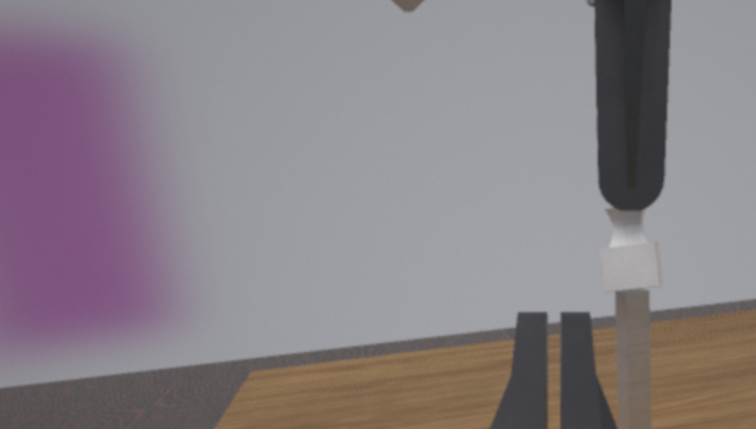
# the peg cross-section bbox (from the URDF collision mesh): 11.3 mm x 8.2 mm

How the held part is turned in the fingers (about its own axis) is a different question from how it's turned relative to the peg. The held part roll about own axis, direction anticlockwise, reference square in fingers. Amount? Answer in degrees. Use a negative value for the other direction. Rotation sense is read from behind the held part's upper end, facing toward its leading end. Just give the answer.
-8
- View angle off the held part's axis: 87°
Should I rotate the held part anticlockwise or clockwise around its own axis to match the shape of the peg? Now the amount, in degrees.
39° anticlockwise
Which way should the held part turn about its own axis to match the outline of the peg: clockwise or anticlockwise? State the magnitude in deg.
39° anticlockwise
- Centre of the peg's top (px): [632, 290]
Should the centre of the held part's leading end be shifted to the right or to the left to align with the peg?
Left
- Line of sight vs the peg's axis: 80°
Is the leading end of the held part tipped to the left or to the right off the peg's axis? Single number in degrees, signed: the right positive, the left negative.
5
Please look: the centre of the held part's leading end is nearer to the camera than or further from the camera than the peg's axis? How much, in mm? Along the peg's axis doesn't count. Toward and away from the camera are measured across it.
Unclear from this view: somewhere between 19.0 mm nearer and 5.0 mm nearer. I'd look again from closer, or from another side.
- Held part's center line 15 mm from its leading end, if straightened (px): [633, 249]
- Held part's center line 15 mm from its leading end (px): [630, 249]
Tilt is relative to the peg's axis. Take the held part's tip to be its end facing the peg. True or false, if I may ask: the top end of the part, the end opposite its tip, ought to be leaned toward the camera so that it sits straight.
True
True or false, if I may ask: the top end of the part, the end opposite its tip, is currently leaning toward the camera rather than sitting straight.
False
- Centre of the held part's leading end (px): [634, 287]
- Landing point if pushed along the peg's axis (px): [634, 295]
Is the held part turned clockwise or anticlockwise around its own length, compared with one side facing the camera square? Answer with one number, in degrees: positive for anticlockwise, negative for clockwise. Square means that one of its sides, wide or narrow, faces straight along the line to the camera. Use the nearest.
-5
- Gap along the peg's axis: 2.8 mm
